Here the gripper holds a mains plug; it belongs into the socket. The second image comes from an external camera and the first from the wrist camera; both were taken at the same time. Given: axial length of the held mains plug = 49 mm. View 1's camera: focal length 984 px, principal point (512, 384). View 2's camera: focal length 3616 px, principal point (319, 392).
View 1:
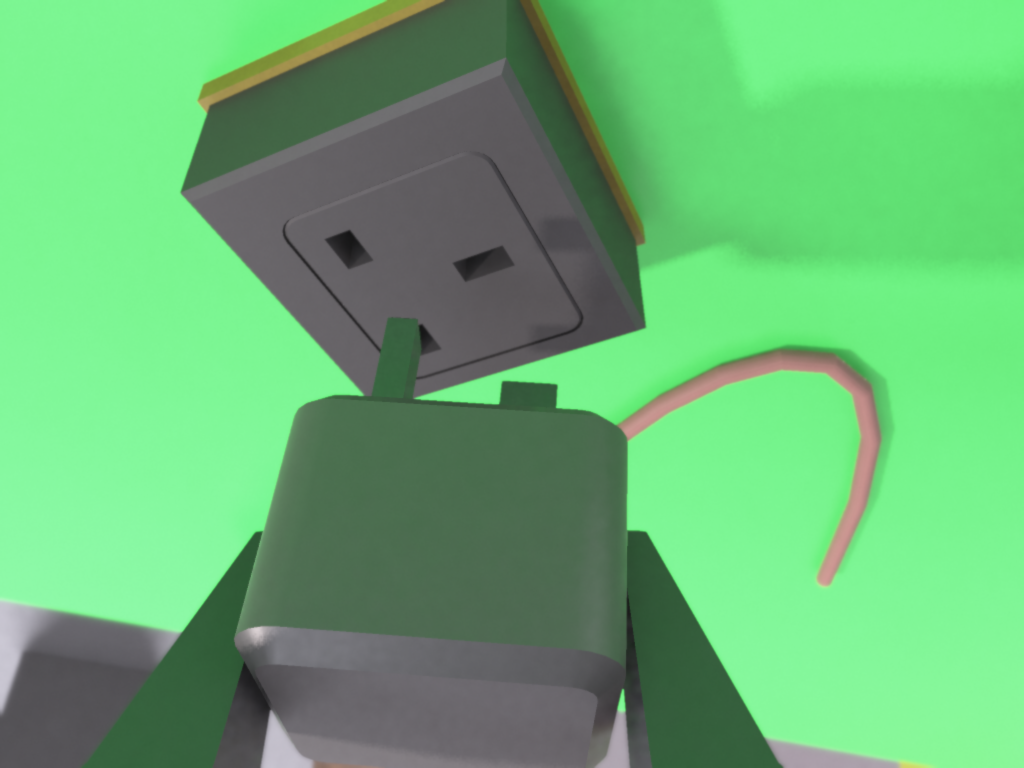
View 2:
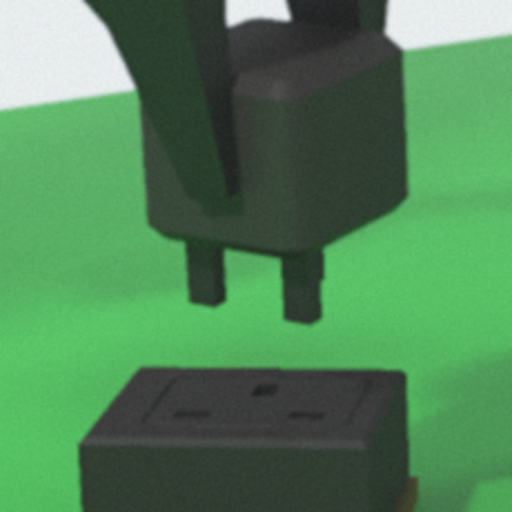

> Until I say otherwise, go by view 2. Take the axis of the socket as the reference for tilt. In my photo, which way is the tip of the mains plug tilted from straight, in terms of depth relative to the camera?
Away from the camera
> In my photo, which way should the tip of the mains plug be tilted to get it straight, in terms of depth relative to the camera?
Toward the camera
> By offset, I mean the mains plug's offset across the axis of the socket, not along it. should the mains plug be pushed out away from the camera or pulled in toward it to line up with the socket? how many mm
pulled in toward the camera, 4 mm
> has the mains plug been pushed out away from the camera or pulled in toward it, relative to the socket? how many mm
pushed out away from the camera, 4 mm
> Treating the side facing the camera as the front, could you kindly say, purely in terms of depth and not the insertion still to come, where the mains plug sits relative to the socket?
Behind it
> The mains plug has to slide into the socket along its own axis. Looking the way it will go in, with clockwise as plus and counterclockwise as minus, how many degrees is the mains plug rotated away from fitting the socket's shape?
+25°
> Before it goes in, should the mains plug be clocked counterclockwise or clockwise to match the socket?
counterclockwise
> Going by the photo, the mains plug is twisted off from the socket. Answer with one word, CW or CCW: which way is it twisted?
CW
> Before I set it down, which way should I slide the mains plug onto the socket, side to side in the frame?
Left
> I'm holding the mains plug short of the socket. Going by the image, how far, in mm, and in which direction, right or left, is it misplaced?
6 mm, right
